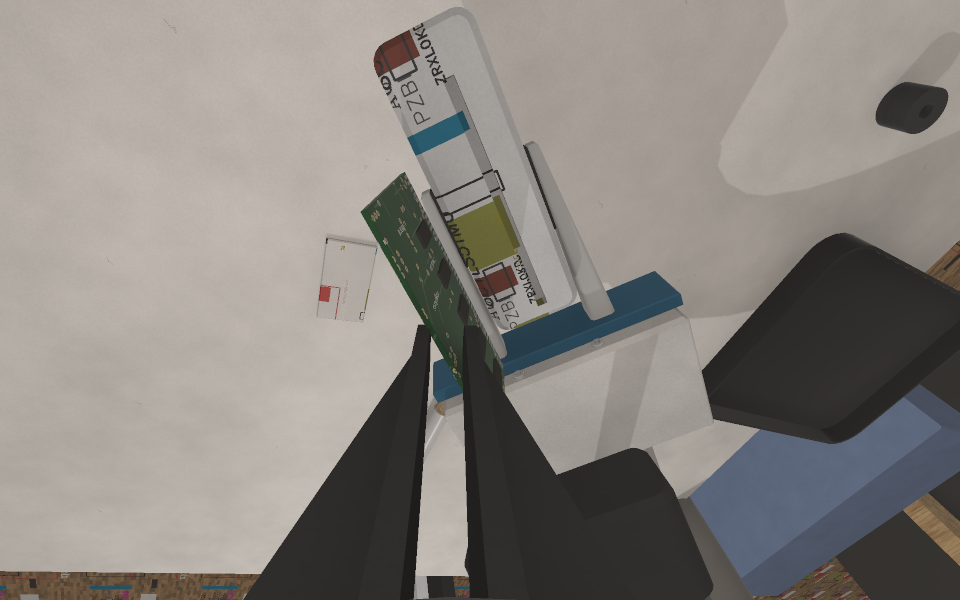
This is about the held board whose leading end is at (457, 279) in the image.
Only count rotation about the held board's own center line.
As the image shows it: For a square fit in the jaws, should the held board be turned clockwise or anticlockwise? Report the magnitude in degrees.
clockwise, 28 degrees
